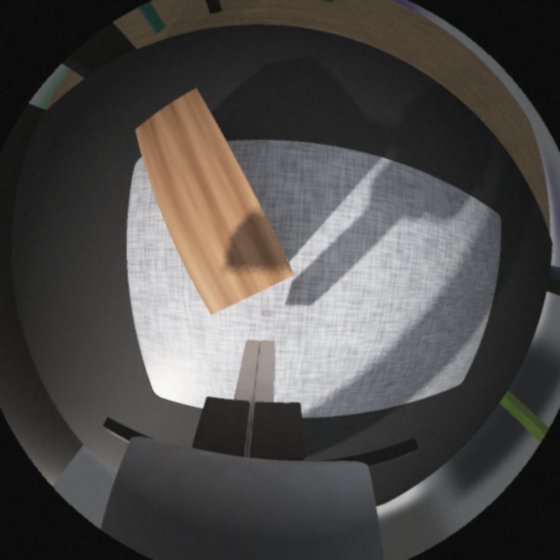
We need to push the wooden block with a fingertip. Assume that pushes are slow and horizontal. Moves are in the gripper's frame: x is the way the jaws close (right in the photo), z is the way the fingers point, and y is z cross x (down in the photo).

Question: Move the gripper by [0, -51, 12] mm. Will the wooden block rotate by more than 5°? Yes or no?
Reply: Yes

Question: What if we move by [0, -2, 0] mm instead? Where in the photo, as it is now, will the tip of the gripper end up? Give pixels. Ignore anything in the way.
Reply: [260, 344]
